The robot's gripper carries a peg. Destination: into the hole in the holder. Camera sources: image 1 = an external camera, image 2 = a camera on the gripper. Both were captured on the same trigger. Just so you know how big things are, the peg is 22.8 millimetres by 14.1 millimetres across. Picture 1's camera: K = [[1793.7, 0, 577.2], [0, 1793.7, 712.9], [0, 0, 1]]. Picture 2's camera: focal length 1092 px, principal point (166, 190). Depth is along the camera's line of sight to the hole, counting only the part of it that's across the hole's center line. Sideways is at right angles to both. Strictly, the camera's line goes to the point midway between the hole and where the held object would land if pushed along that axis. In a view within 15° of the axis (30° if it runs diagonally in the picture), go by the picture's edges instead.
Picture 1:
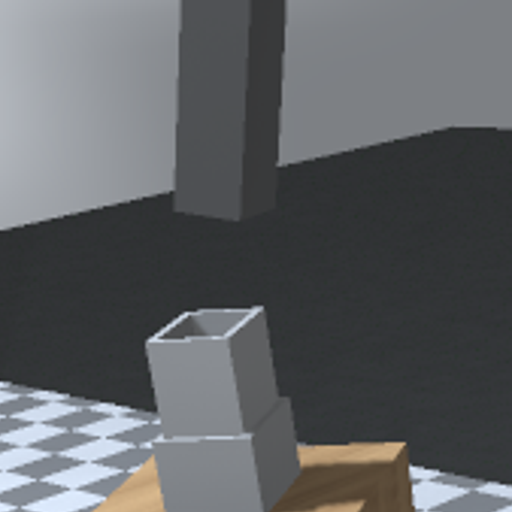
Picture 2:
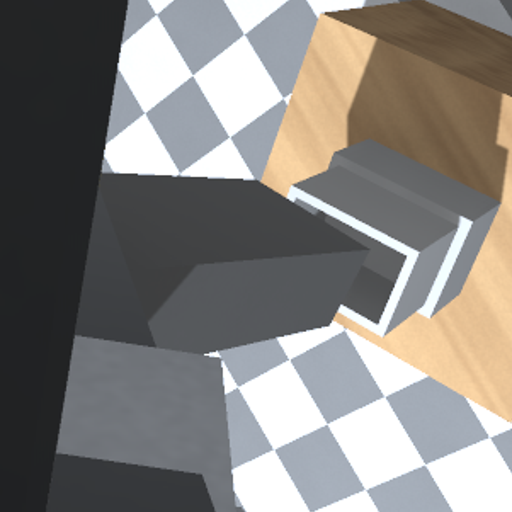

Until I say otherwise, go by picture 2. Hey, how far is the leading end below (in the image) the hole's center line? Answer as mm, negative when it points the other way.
-5.0
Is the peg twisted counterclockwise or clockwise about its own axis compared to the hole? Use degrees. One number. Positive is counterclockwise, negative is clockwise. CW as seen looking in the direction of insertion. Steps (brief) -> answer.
Across its leading end, its midline runs from (273, 288) to (311, 213)
Matched to the hole, that would run from (274, 289) to (310, 212)
So it's rolled about 2° clockwise
Answer: -2
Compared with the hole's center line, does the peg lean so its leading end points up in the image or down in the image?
down
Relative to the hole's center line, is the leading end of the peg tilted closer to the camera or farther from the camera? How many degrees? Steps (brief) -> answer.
Leading end at (292, 251)
30 mm back along its center line: (199, 258)
If it were straight, that would be at (194, 302)
The difference has a component of 22.2 px closer to the camera
At about 5.8 px/mm, that's 22.2 / 5.8 = 3.8 mm
Its tail end leans asin(3.8 / 30) = 7° that way, so its leading end points farther from the camera
Answer: farther, 7 deg
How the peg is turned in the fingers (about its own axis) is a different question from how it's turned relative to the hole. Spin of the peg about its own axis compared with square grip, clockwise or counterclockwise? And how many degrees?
clockwise, 9 deg
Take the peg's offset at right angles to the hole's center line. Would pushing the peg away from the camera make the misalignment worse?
No
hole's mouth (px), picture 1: (206, 324)
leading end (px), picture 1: (225, 209)
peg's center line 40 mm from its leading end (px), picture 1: (234, 5)
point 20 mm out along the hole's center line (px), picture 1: (189, 230)
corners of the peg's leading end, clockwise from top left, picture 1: (173, 211), (212, 198), (275, 207), (239, 221)
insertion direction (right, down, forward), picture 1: [0.08, 0.90, 0.43]
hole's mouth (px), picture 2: (336, 260)
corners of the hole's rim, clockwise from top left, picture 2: (295, 197), (407, 256), (377, 325), (270, 264)
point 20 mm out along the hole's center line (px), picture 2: (286, 289)
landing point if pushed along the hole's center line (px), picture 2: (352, 219)
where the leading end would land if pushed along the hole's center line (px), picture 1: (244, 322)
